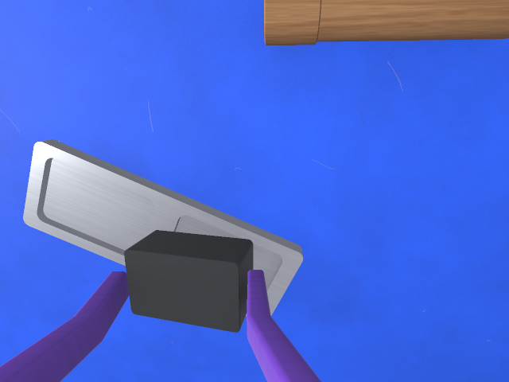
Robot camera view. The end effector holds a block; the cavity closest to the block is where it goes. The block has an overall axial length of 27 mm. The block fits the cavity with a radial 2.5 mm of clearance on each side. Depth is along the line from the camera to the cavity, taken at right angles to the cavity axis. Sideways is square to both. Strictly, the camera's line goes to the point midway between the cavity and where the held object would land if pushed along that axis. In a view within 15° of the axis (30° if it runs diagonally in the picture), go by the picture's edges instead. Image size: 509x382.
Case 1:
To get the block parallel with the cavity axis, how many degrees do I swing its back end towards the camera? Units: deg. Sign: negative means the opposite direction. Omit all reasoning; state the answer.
-0.4
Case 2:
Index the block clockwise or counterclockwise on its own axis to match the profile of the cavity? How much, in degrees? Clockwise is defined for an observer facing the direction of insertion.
23.8 degrees clockwise
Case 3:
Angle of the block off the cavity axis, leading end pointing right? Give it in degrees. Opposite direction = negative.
+9.3
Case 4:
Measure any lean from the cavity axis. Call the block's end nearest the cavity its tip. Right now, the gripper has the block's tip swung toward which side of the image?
Right
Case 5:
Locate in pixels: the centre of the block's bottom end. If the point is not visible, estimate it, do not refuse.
(202, 264)
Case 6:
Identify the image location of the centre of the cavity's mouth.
(220, 264)
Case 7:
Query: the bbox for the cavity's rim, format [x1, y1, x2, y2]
[159, 212, 285, 310]
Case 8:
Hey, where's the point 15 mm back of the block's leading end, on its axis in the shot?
(191, 278)
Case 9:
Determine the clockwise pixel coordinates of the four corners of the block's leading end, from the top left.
(153, 229), (253, 239), (253, 300), (158, 286)
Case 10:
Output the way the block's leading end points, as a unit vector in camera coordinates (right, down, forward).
[0.24, -0.25, 0.94]
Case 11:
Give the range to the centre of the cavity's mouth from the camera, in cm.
17.5 cm
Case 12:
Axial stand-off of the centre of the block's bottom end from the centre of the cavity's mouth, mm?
6 mm
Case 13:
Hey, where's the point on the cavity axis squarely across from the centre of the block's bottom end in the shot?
(218, 269)
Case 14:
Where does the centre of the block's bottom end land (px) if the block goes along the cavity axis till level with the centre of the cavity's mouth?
(205, 259)
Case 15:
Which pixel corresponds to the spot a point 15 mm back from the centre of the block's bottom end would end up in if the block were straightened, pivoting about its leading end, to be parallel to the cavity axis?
(195, 280)
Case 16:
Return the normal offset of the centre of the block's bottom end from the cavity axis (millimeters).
9
